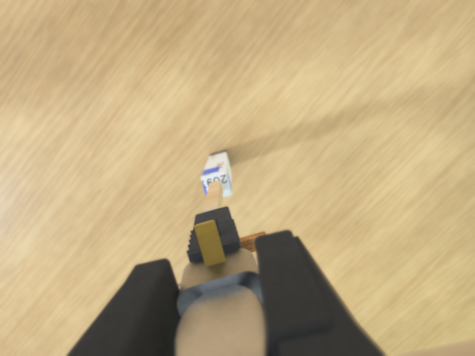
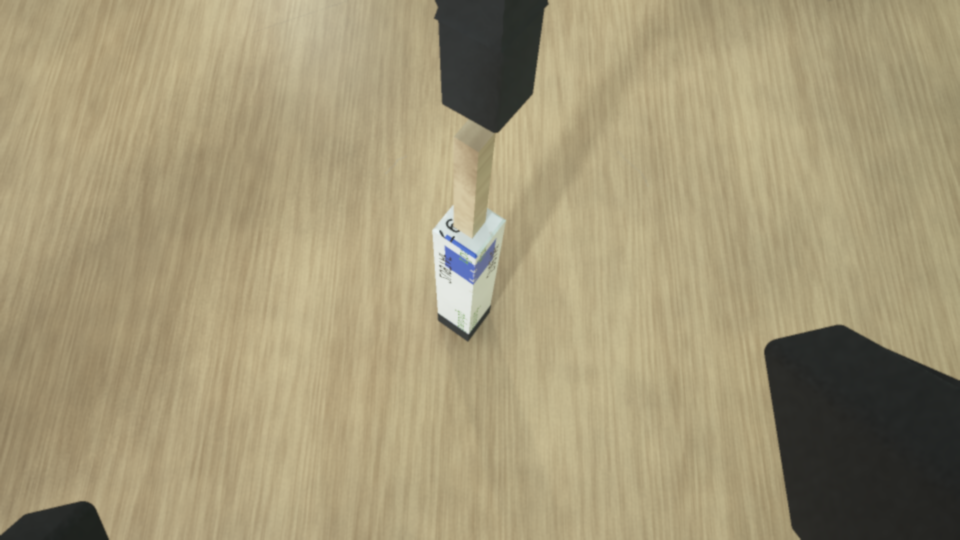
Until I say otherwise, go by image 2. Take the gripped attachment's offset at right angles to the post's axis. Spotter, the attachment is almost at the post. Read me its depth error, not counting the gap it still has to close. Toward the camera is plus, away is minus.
-1 mm
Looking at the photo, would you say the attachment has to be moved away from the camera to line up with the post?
No
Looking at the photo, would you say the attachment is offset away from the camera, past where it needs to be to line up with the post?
Yes
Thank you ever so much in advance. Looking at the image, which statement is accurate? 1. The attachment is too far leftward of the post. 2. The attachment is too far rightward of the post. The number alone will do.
2
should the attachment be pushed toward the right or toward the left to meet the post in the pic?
toward the left
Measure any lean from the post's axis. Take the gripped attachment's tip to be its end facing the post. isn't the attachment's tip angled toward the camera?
yes
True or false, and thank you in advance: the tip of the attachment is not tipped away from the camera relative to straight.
True
